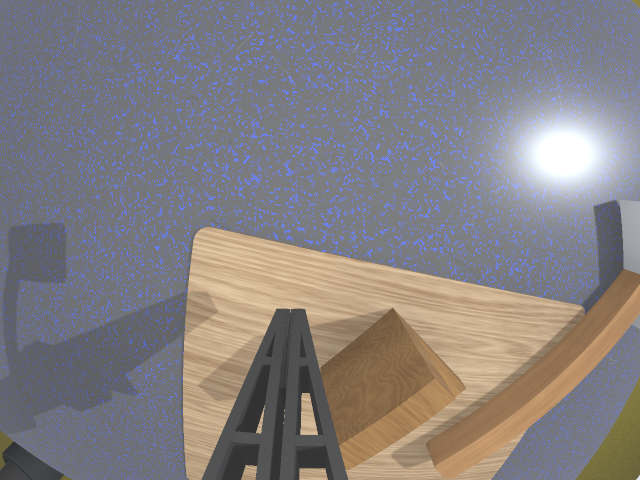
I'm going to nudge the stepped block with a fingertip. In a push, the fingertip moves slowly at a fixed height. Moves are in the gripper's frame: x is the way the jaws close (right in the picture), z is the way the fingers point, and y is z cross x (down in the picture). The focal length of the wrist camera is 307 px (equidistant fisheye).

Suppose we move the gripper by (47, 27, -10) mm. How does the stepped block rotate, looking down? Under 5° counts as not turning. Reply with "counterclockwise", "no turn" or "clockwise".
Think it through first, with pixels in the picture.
The push goes from (291, 321) to (408, 378).
In the picture, it goes mostly right.
The center of mass is at (388, 384). Projected to the push's height, it's at (397, 413).
The push's line passes above the center of mass.
Pushing right, above the center of mass, turns it clockwise.
Answer: clockwise

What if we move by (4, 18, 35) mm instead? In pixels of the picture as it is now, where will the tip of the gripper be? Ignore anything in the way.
(307, 296)

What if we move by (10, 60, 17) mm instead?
(320, 376)
